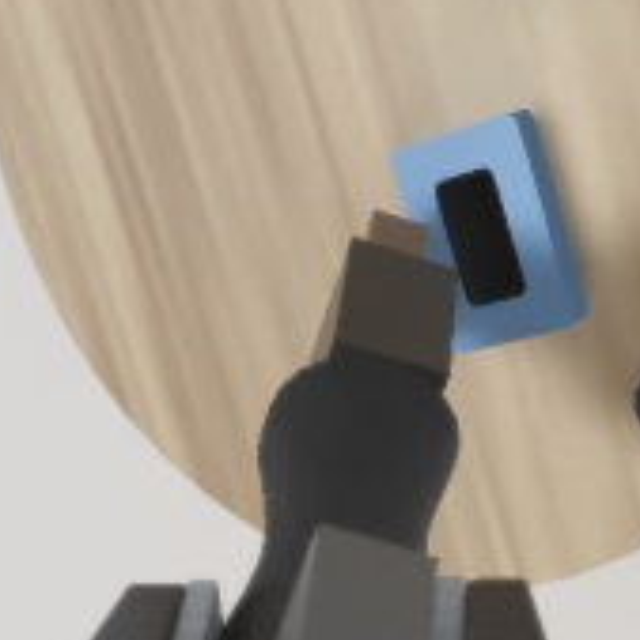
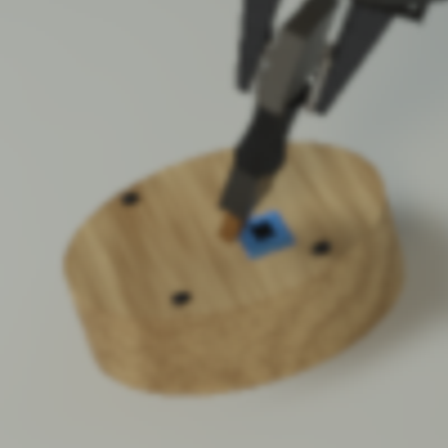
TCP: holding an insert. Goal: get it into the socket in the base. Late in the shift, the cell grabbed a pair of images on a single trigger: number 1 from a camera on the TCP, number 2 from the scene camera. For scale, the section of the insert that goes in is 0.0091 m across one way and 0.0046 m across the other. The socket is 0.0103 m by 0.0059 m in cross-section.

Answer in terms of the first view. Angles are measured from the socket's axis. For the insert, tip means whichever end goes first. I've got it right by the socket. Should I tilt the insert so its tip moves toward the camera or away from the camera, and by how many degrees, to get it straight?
Tip toward the camera, 24.5°
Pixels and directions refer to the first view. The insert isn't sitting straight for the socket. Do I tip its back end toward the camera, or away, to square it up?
Away
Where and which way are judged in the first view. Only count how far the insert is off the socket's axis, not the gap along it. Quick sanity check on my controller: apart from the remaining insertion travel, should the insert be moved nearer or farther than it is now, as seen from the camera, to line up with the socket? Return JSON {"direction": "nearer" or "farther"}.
{"direction": "nearer"}
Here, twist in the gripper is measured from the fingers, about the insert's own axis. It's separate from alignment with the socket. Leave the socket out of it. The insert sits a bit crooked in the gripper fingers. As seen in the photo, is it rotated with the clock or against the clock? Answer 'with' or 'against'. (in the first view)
with
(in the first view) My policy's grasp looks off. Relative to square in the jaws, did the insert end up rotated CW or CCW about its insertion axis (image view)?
CW
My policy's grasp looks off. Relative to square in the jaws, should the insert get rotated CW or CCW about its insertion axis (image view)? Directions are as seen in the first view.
CCW
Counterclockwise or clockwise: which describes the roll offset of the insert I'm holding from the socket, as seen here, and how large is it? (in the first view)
Clockwise, 43.0°.
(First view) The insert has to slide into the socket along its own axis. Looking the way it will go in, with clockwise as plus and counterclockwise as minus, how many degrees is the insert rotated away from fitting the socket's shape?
+43.0°
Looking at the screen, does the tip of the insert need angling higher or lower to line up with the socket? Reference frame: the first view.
Lower
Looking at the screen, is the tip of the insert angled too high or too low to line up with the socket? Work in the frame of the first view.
Too high
